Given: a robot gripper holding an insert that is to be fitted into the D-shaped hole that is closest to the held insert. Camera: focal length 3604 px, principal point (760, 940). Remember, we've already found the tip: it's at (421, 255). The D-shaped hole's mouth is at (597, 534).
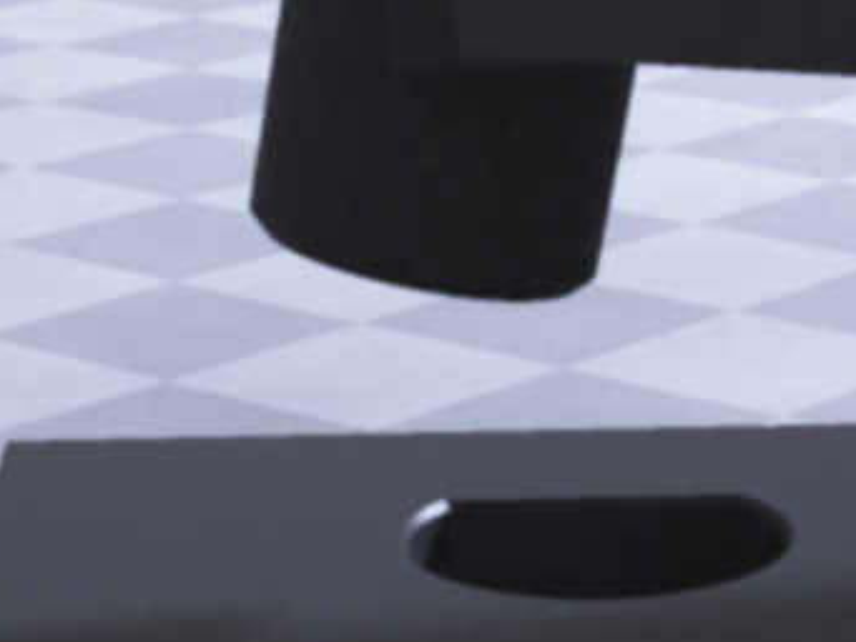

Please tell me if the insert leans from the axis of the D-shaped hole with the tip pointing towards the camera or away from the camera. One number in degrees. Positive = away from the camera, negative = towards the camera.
-1
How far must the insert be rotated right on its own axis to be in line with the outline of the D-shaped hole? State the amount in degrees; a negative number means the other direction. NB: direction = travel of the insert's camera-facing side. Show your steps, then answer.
Across its tip, its midline runs from (264, 225) to (576, 284)
Matched to the D-shaped hole, that would run from (264, 225) to (576, 284)
So it's rolled about 0°
Answer: 0
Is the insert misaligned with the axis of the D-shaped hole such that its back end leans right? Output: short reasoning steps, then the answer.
Tip at (421, 255)
10 mm back along its center line: (446, 110)
If it were straight, that would be at (415, 108)
The difference has a component of 31.0 px right
At about 14.9 px/mm, that's 31.0 / 14.9 = 2.1 mm
Its back end leans asin(2.1 / 10) = 12° that way, so its tip points left
Answer: Yes
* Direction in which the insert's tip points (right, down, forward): [-0.21, 0.90, 0.38]
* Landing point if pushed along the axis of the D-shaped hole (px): (432, 539)
